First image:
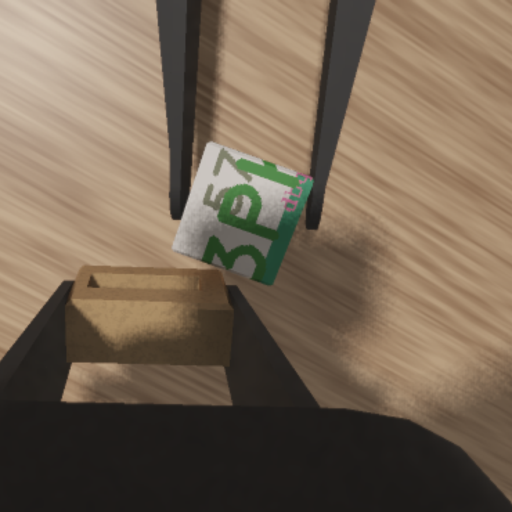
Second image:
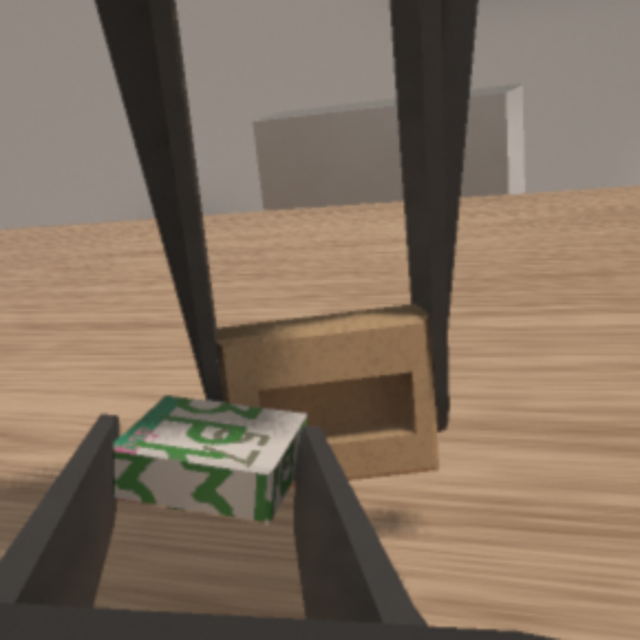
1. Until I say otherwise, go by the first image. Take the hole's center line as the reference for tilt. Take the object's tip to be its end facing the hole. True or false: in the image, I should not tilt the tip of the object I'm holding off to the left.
True

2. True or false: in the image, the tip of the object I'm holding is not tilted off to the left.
False

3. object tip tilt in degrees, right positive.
-16

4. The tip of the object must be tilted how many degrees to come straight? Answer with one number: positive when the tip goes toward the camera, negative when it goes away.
-4°

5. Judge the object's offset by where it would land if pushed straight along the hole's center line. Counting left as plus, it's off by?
-19.6 mm

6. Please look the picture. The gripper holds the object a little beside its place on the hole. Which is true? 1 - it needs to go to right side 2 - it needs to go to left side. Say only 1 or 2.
2

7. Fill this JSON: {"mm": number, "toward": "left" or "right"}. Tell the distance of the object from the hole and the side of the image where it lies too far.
{"mm": 19.6, "toward": "right"}
